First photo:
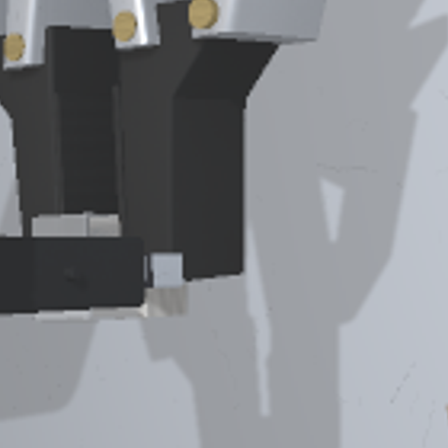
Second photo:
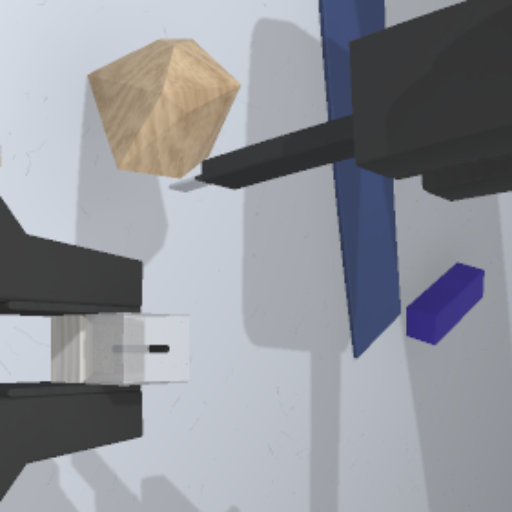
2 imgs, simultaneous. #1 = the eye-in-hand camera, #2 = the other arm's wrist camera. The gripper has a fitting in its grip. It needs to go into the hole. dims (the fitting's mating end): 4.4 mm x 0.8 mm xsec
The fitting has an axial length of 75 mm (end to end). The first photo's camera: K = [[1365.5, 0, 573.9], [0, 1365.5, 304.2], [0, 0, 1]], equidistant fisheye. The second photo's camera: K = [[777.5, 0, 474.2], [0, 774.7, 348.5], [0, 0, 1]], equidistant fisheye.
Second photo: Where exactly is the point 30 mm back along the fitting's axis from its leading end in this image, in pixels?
(314, 147)
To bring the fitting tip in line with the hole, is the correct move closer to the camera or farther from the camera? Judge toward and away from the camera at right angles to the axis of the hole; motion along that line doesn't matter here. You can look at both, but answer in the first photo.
farther
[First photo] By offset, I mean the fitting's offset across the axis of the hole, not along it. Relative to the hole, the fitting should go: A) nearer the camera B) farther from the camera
B
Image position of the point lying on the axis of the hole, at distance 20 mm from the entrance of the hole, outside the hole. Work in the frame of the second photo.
(243, 348)
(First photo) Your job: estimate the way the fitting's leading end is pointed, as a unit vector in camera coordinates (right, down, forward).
[0.35, -0.04, 0.94]
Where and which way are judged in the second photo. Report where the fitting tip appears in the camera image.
(177, 188)
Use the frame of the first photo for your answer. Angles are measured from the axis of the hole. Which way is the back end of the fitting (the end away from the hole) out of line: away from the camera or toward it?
Toward it
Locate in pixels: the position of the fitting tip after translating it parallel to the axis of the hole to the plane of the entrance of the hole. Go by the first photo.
(194, 270)
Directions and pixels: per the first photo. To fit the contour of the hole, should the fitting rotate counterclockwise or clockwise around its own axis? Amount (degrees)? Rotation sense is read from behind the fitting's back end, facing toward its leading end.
0 degrees
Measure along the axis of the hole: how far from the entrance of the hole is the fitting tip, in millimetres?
2.8 mm
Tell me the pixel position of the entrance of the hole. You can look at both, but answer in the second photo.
(159, 348)
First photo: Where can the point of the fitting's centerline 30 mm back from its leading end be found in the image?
(28, 274)
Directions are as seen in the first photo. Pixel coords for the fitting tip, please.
(180, 270)
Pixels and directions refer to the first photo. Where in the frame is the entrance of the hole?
(57, 268)
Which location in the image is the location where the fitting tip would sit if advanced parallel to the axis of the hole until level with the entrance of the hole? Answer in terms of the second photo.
(166, 190)
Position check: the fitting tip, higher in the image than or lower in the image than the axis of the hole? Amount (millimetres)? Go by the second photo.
higher, 27.4 mm
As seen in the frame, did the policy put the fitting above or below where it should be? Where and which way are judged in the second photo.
Above
